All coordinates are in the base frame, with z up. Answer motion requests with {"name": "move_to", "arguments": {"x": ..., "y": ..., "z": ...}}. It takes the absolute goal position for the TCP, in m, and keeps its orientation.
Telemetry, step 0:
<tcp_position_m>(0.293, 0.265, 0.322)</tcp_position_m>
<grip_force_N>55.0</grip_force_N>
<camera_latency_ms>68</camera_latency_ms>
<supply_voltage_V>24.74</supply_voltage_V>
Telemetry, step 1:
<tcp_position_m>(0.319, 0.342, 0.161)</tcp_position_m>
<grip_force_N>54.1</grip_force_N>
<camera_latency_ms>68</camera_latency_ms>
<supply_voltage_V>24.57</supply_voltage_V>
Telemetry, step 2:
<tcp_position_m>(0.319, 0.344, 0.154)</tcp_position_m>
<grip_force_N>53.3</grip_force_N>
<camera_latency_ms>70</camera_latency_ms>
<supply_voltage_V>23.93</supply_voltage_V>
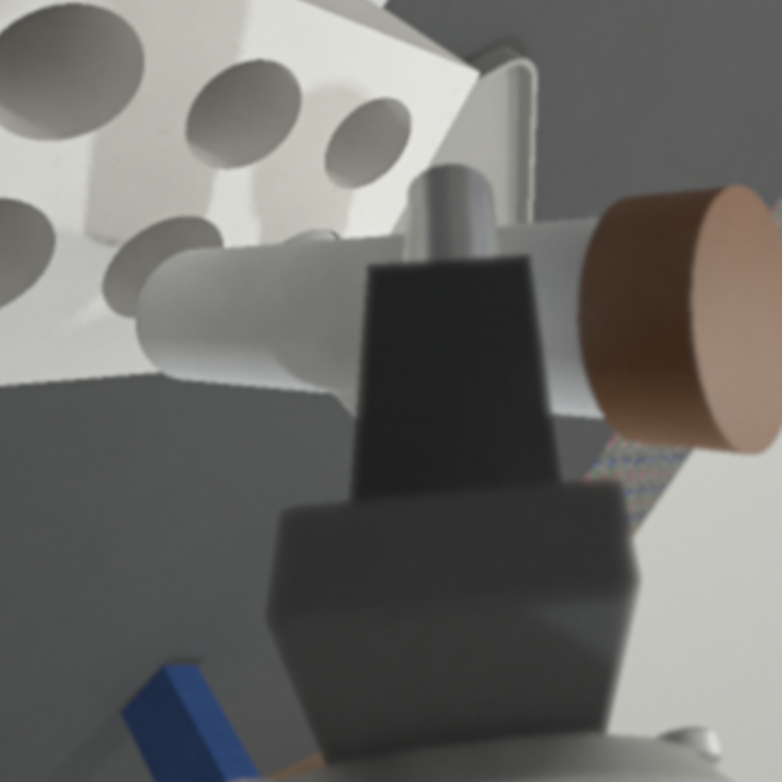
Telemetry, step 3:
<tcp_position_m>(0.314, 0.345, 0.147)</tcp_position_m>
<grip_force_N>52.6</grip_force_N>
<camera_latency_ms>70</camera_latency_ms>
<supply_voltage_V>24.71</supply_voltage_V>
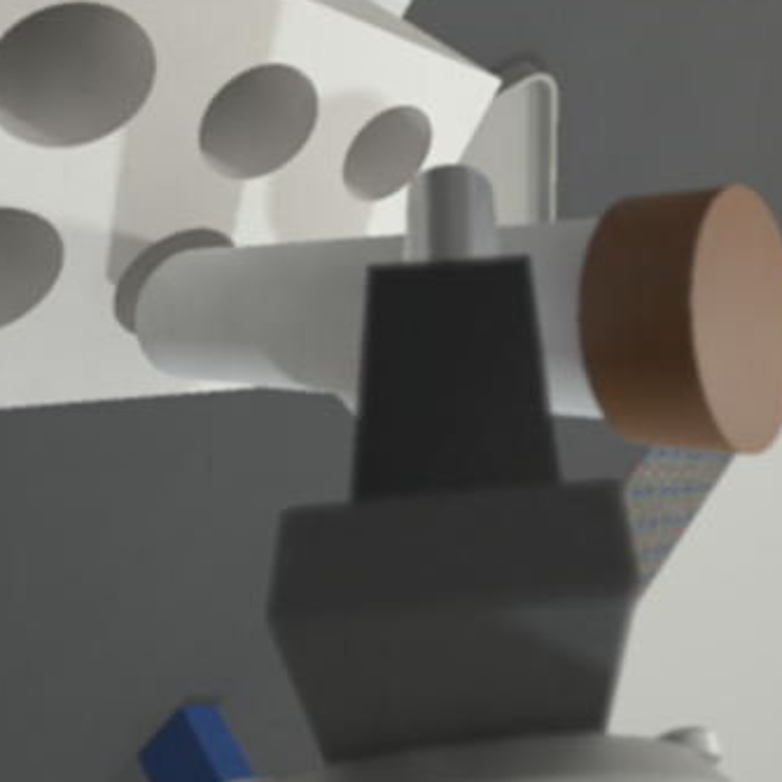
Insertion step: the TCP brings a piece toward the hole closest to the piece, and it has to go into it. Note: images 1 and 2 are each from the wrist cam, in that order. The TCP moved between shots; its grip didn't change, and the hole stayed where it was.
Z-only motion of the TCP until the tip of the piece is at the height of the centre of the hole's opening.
{"name": "move_to", "arguments": {"x": 0.314, "y": 0.345, "z": 0.138}}

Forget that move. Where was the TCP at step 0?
(0.293, 0.265, 0.322)

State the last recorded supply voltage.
24.71 V
